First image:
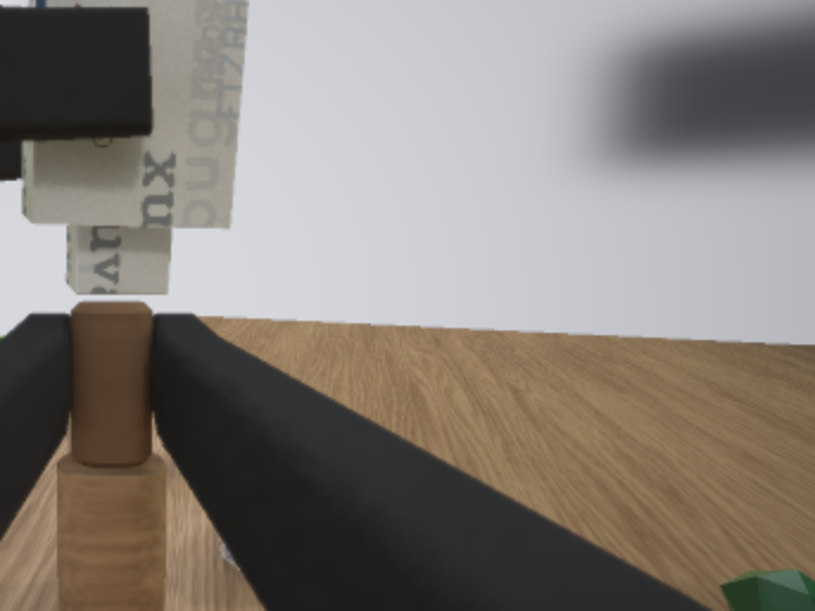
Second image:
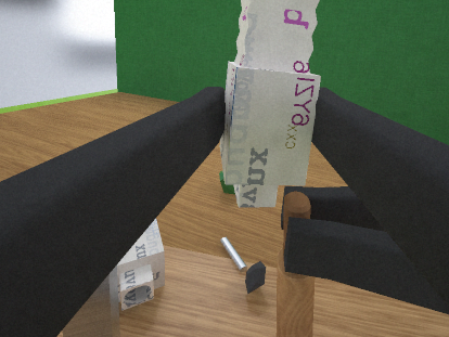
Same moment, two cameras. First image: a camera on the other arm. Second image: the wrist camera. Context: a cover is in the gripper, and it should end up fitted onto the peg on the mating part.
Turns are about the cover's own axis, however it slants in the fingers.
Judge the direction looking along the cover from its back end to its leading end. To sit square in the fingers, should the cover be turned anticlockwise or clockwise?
clockwise

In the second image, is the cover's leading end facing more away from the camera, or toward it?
away
